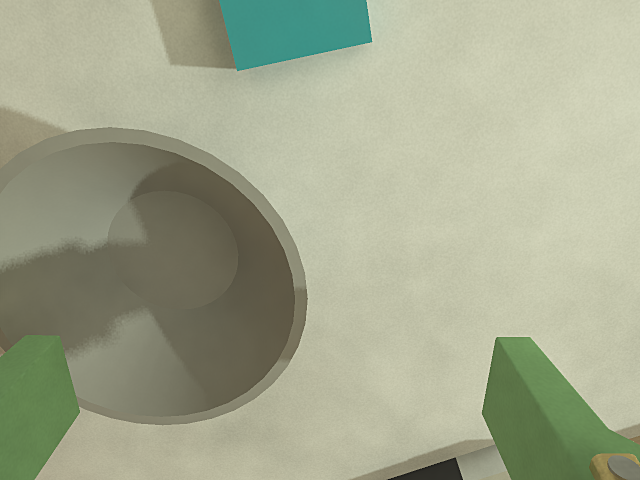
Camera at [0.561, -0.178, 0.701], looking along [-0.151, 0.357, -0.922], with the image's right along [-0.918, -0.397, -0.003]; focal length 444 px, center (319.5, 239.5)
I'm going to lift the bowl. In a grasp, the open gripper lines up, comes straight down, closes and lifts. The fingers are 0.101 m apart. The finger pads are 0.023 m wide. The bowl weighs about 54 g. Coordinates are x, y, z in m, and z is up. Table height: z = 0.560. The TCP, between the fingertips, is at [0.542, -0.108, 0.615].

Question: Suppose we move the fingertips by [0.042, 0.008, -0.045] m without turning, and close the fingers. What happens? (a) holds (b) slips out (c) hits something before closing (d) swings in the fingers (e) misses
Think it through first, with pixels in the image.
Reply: Open fingertips: [8, 261] and [317, 262]
Their height above the table: 0.010 m
Way in: clear.
The fingers overlap it by 0.023 m from their tips.
Width at the pads: 0.092 m
Once gripped, the pads press on it head-on.
Weight: about 54 g
Center of mass: [162, 268], 0.000 m horizontally from the middle of where it's gripped
The pads can hold that.
Answer: a

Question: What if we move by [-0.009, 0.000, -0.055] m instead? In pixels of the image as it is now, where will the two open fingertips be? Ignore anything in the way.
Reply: [174, 281] and [455, 282]
